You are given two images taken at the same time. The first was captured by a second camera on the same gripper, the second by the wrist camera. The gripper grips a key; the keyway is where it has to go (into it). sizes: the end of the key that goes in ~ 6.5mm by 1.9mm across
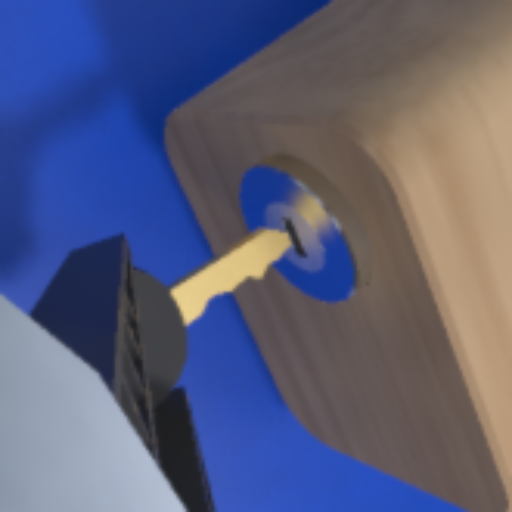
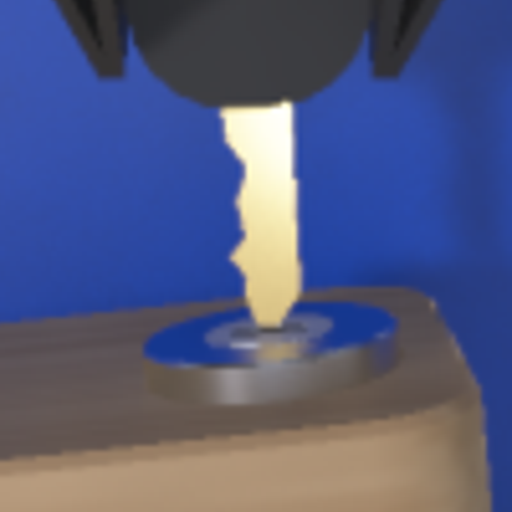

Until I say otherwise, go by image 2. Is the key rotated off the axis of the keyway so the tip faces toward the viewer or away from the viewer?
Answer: Toward
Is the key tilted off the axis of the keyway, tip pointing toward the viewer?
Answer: Yes
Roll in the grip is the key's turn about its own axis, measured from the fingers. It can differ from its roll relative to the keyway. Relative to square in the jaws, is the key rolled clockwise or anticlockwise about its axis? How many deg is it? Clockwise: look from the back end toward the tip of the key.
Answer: Clockwise, 3°
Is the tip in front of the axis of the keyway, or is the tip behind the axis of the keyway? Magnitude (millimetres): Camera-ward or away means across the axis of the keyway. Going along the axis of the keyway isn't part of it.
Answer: Behind, 1.8 mm
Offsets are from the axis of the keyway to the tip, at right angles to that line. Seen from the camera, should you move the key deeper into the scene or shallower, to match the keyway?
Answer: Shallower
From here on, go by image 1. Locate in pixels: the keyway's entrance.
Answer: [294, 237]
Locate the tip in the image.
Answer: [285, 237]
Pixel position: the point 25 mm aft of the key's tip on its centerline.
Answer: [152, 321]
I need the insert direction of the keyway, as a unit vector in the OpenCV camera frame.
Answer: [0.76, -0.58, 0.30]
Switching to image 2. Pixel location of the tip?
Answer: [268, 323]
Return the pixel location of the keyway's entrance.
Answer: [269, 330]
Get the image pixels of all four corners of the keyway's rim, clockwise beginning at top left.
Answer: [233, 331], [305, 323], [306, 329], [232, 337]
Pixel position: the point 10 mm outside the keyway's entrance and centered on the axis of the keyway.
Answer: [258, 228]
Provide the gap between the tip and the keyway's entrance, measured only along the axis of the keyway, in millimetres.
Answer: 0.3 mm
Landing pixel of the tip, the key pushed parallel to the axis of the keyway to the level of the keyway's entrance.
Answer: [268, 326]
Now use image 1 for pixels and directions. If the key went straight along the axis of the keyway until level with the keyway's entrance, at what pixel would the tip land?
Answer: [287, 236]
